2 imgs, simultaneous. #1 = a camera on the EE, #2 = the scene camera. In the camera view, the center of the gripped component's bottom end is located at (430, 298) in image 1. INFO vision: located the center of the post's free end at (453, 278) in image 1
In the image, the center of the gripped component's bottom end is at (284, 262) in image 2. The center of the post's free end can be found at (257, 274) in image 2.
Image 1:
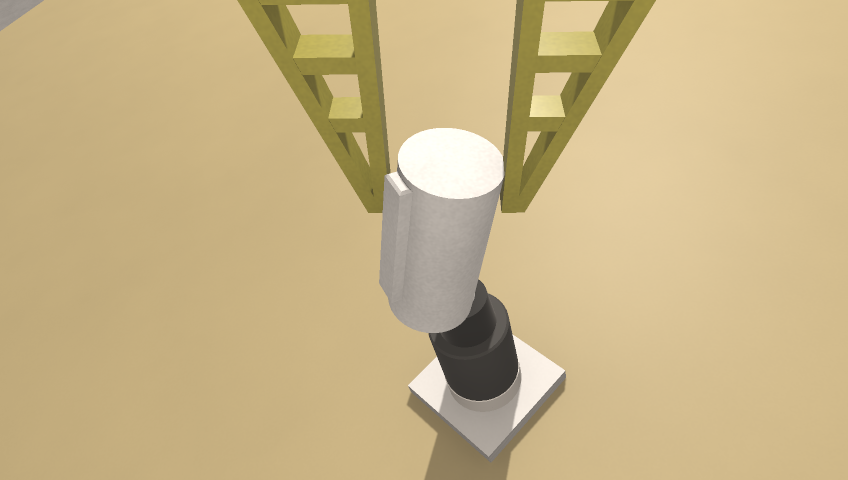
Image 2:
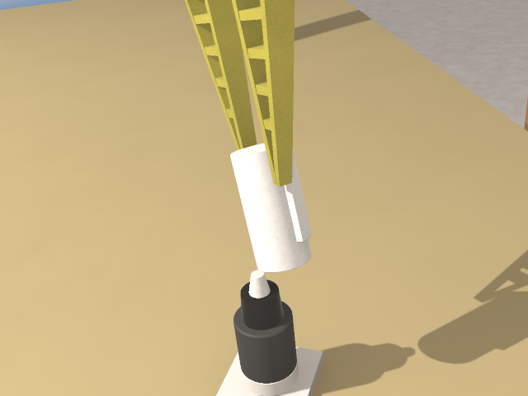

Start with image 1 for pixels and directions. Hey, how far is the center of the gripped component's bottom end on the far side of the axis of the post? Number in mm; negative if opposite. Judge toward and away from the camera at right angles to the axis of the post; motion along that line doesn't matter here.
-7.3

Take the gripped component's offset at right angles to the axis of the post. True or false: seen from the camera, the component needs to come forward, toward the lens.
False

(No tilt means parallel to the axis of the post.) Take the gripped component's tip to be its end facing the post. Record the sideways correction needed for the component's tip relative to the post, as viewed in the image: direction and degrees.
Right, 17°

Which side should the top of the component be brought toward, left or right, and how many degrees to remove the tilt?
Left, 17°

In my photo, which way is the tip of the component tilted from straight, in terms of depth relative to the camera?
Away from the camera

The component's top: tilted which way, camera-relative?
Toward the camera.
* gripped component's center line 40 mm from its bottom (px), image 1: (450, 167)
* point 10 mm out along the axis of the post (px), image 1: (445, 251)
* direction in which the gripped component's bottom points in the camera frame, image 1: [-0.09, 0.67, 0.73]
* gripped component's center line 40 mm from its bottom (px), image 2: (258, 152)
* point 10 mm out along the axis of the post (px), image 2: (254, 251)
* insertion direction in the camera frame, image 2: [0.10, 0.87, 0.48]
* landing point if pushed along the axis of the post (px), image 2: (285, 272)
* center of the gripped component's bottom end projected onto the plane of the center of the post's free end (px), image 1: (434, 309)
